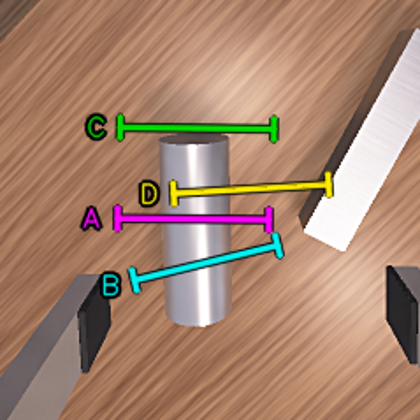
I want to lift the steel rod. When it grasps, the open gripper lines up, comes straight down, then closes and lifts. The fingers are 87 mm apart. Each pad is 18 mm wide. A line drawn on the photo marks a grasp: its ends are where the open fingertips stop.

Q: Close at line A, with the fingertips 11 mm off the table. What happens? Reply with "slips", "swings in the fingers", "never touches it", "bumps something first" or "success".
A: success
